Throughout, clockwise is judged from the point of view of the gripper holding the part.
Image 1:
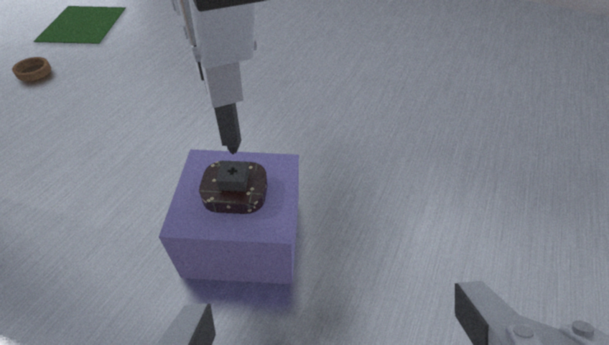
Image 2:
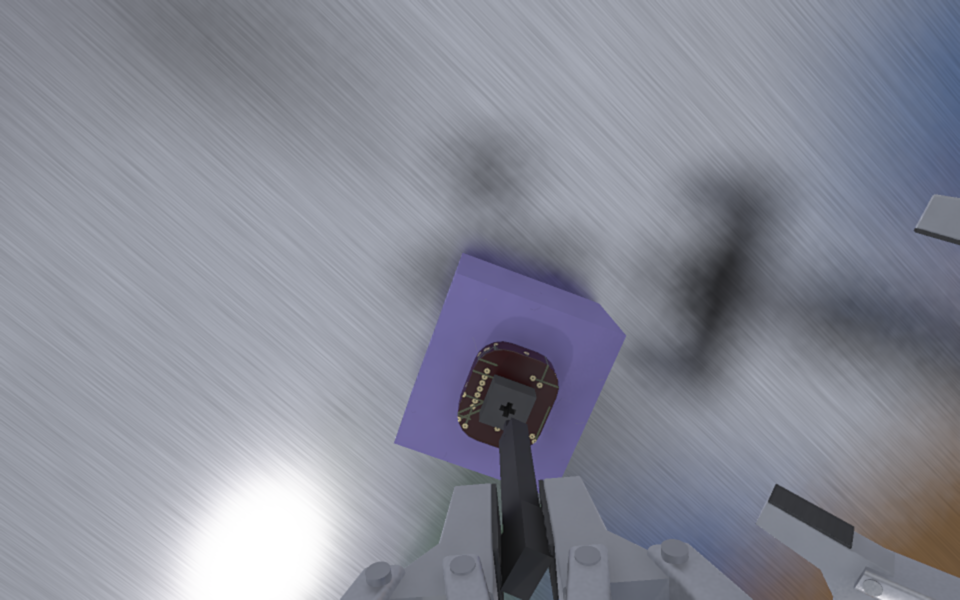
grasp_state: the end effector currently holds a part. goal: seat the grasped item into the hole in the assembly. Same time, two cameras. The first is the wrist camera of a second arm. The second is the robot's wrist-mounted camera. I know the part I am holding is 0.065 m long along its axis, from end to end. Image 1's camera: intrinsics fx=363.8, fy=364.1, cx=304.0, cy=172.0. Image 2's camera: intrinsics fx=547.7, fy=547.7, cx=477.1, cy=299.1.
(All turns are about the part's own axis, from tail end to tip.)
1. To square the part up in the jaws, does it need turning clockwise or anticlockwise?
anticlockwise
